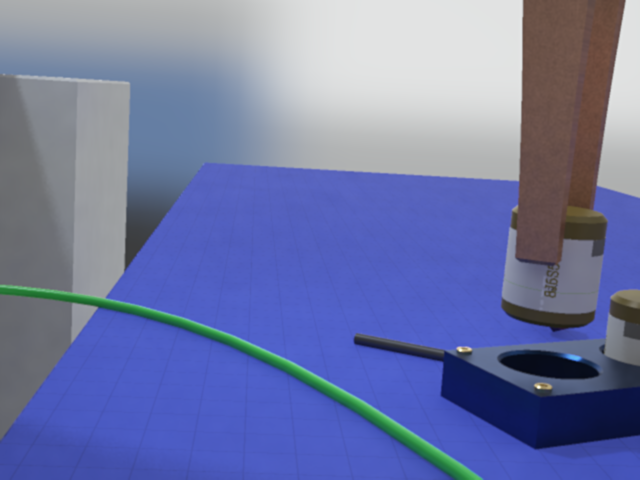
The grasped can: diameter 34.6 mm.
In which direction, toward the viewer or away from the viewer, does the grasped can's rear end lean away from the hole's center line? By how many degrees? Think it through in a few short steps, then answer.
Bottom at (546, 317)
10 mm back along its center line: (549, 291)
If it were straight, that would be at (549, 291)
The difference has a component of 0.1 px toward the viewer
At about 0.49 px/mm, that's 0.1 / 0.49 = 0.2 mm
Its rear end leans asin(0.2 / 10) = 1° that way, so its bottom points away from the viewer
=> 1° toward
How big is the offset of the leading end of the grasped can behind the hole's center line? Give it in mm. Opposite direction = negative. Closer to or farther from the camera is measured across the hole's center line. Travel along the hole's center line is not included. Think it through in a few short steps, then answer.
Bottom at (546, 317), hole at (549, 363)
Gap along the axis ≈ 17.6 mm
Pushed straight in, it lands at (541, 362)
Its miss has a component of 0.6 px away from the viewer
Scale that way ≈ 0.68 px/mm
Offset = 0.6 / 0.68 = 0.9 mm
=> 0.9
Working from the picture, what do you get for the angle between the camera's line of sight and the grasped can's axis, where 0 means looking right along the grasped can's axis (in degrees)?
77
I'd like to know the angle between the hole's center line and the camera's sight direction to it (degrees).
75
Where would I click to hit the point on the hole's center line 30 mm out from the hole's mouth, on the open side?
(557, 286)
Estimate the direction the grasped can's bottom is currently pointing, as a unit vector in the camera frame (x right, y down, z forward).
[-0.08, 0.98, 0.18]
